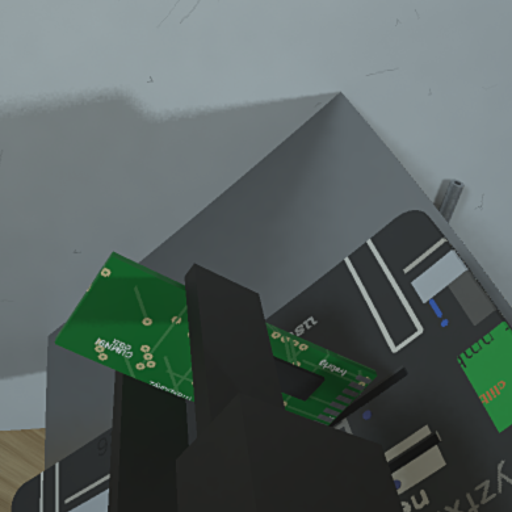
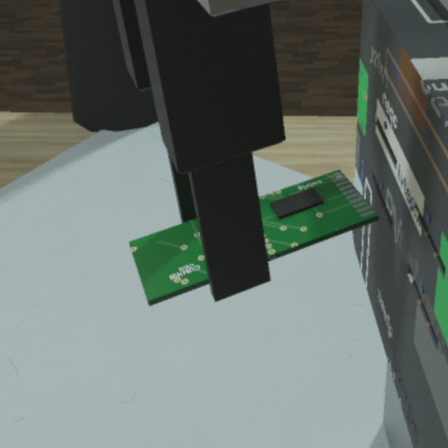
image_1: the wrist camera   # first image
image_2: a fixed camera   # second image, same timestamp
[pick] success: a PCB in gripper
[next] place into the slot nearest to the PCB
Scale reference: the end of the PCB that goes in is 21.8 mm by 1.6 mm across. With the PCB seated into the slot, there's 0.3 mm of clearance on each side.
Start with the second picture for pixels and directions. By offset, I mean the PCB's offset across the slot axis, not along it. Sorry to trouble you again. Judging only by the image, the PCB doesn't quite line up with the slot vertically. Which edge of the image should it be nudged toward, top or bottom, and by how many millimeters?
Bottom, 2.0 mm
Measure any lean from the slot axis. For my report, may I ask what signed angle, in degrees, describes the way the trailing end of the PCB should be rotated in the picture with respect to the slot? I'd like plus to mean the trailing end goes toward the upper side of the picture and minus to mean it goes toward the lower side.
+15°
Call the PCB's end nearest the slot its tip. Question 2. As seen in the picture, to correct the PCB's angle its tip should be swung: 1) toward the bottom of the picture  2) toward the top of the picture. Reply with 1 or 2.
1
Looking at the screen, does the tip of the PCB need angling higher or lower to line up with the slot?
Lower
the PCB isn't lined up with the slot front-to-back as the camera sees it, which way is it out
forward, toward the camera
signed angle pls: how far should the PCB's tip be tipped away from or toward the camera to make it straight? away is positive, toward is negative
-9°
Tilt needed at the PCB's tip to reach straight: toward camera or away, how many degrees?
Toward, 9°
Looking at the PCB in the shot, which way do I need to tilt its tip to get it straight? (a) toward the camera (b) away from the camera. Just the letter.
a
